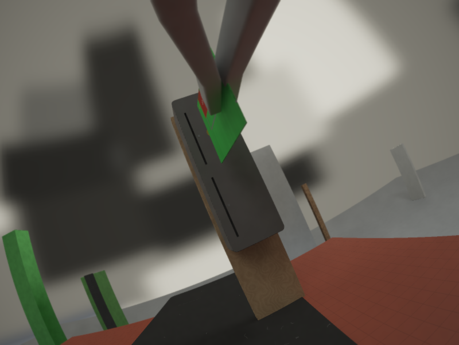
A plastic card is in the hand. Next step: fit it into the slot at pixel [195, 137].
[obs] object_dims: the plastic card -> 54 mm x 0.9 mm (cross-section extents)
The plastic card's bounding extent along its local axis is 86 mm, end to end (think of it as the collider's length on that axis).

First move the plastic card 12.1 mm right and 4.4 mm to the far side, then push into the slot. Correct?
Not yet. That move goes the wrong way. Tilt the plastic card's tail end 2° left and 5° to the far side, pivoting on its leading end. Move the plastic card 12.1 mm left and 4.4 mm to the far side. Then slide it straight in.

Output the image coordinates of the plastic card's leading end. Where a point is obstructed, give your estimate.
(209, 133)

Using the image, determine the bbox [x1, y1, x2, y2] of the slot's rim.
[184, 112, 207, 164]

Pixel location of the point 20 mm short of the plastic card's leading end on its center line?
(211, 124)

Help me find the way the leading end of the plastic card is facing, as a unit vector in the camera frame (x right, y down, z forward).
[-0.16, 0.18, 0.97]

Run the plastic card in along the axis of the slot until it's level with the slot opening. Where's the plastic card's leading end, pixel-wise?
(208, 142)

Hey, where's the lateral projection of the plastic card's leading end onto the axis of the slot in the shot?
(194, 128)

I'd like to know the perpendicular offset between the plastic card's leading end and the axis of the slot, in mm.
12.9
